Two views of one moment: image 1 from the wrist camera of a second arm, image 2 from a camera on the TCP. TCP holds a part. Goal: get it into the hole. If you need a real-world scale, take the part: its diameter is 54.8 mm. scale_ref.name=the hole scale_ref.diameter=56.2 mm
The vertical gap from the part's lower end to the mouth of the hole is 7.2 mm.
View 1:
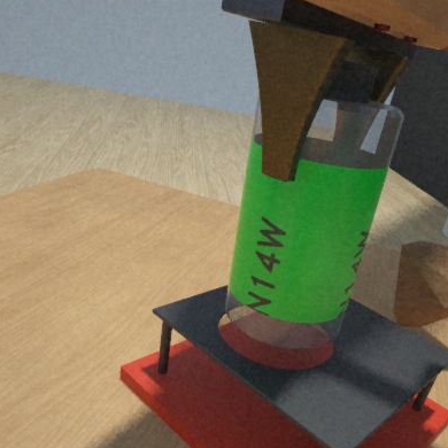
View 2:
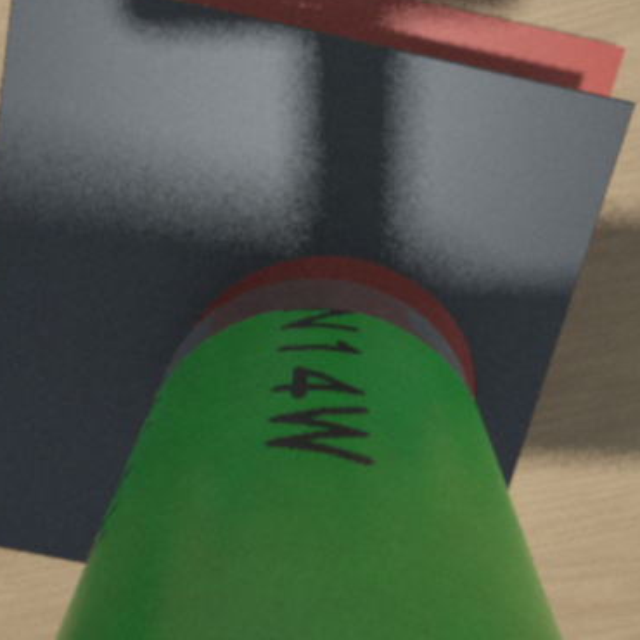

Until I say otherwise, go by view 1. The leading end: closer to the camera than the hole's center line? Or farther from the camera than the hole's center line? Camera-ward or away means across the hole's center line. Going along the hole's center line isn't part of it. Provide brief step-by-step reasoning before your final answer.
View 1: leading end at [281, 317], hole at [276, 331]
View 2: leading end at [315, 419], hole at [325, 400]
Let g be the gap along the axis, d the offset away from view 1's camera, and s the offset to the right in view 1
s ≈ 0.7 mm
In view 1 it looks 7.0 mm out along the axis: 0.85 g + 0.53 d = 7.0
In view 2 it looks -1.9 mm across the axis (right is positive): -0.94 d - 0.34 s = -1.9
Solving: g = 7.1 mm, d = 1.8 mm
So: farther
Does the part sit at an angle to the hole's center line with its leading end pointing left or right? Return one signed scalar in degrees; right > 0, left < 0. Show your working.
Leading end at [281, 317]
50 mm back along its center line: [304, 216]
If it were straight, that would be at [306, 217]
The difference has a component of 2.2 px left
At about 2.39 px/mm, that's 2.2 / 2.39 = 0.9 mm
Its tail end leans asin(0.9 / 50) = 1° that way, so its leading end points right
So: 1
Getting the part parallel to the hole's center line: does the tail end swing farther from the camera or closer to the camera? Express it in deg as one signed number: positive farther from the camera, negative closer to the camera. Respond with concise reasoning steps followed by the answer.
If it were straight, the part would be seen about 60° from end-on
It's seen about 60° from end-on
Its tail end leans 60 - 60 = 0°
So: 0
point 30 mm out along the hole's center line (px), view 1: [290, 276]
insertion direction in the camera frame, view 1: [-0.18, 0.86, 0.48]
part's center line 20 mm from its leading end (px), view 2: [313, 488]
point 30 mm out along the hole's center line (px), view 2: [326, 498]
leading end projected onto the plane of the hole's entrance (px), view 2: [315, 399]
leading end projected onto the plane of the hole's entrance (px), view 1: [278, 330]
